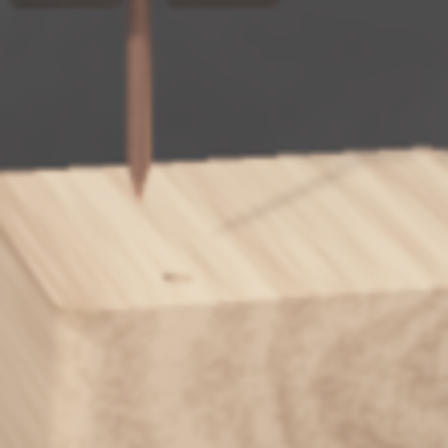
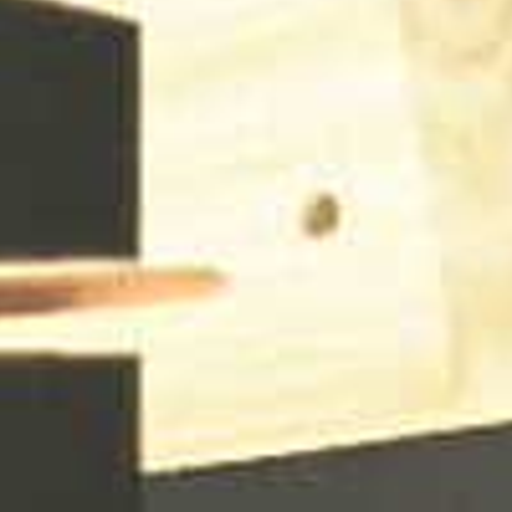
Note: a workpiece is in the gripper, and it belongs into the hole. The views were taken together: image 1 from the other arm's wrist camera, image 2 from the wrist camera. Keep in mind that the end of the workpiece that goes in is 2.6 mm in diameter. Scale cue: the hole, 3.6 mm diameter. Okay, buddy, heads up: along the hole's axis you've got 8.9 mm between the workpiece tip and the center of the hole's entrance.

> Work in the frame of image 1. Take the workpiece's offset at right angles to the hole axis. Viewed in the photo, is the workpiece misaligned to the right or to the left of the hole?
Left

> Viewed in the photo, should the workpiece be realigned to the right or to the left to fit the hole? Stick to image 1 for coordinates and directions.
Right

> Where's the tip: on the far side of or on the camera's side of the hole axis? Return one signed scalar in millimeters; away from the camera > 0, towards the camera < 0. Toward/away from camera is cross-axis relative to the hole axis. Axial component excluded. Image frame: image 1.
1.2

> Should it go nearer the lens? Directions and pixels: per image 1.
Yes

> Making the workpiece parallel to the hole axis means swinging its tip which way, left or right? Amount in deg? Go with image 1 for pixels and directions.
3° left

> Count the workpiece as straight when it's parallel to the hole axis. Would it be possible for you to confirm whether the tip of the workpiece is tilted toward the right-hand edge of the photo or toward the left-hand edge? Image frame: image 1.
It is tilted toward the right-hand edge.
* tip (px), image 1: (138, 201)
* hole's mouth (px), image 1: (177, 277)
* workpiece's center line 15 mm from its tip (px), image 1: (138, 78)
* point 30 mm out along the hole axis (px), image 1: (191, 31)
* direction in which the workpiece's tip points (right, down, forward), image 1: [0.04, 0.90, 0.44]
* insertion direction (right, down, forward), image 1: [-0.01, 0.90, 0.43]
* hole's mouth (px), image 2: (318, 214)
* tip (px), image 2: (232, 280)
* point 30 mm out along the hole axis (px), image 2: (75, 191)
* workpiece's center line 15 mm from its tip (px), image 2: (110, 289)
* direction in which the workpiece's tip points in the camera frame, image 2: [0.52, -0.05, 0.85]
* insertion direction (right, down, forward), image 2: [0.54, 0.00, 0.84]
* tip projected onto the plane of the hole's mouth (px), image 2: (295, 282)
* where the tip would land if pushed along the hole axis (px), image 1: (135, 272)

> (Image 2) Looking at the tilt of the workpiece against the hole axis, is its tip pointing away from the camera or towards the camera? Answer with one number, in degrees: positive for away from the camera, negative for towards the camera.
1

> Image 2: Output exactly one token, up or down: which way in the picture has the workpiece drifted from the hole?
down

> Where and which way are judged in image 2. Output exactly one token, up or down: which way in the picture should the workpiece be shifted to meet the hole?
up
